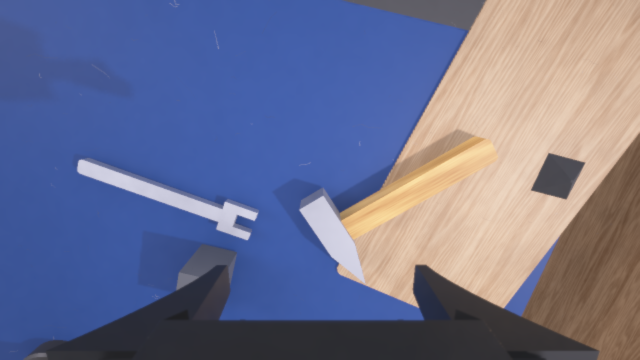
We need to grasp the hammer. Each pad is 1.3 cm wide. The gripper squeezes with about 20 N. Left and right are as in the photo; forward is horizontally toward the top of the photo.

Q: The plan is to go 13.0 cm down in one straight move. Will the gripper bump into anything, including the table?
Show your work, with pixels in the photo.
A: Path of the gripper's tip: (321, 278) to (321, 184)
Height above the table: 20.5 cm to 7.4 cm
Nothing is in the way.
Answer: No.
